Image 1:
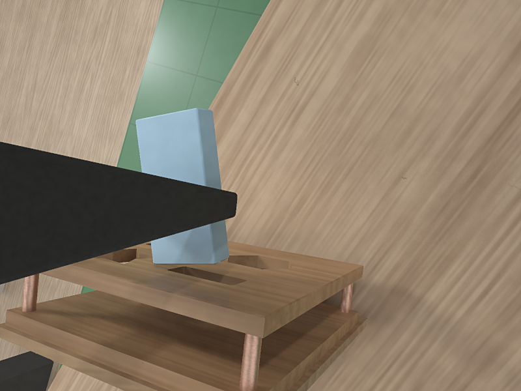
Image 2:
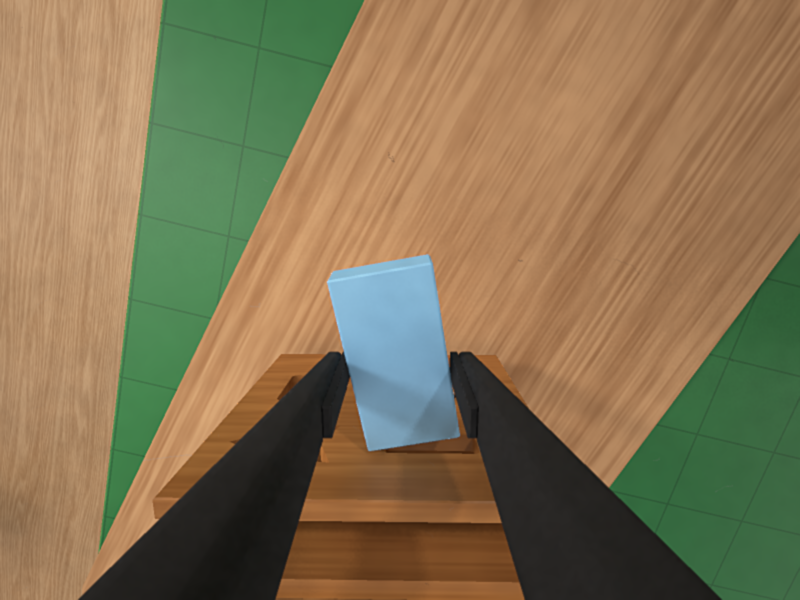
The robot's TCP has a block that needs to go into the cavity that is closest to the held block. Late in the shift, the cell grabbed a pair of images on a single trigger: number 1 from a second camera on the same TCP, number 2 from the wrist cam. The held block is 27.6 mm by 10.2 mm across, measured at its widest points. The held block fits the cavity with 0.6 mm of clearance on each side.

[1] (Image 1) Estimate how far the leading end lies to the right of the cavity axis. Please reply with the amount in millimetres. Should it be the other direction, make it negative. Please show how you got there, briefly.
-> Leading end at (191,261), cavity at (206,275)
Gap along the axis ≈ 4.5 mm
Pushed straight in, it lands at (189,273)
Its miss has a component of 16.8 px to the left
Scale that way ≈ 2.74 px/mm
Offset = 16.8 / 2.74 = 6.1 mm
Answer: -6.1

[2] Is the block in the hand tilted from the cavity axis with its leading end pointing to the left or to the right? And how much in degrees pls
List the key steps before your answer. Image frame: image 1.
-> Leading end at (191,261)
50 mm back along its center line: (174,125)
If it were straight, that would be at (205,125)
The difference has a component of 30.2 px to the left
At about 2.8 px/mm, that's 30.2 / 2.8 = 10.8 mm
Its tail end leans asin(10.8 / 50) = 12° that way, so its leading end points to the right
Answer: Right, 12°
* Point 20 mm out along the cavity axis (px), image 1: (212,221)
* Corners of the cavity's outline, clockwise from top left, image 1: (165,269), (184,266), (248,280), (232,285)
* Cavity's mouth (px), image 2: (430,443)
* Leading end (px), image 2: (413,434)
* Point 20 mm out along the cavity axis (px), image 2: (431,383)
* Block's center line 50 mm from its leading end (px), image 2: (382,279)
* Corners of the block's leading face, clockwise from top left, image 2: (371,432), (454,419), (458,437), (369,451)
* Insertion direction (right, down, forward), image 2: [0.00, 0.98, 0.20]
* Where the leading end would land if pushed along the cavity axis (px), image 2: (413,448)

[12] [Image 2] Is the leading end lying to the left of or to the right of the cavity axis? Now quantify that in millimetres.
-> Left, 5.4 mm

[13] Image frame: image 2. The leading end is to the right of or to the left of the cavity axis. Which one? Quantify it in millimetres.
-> Left, 5.4 mm
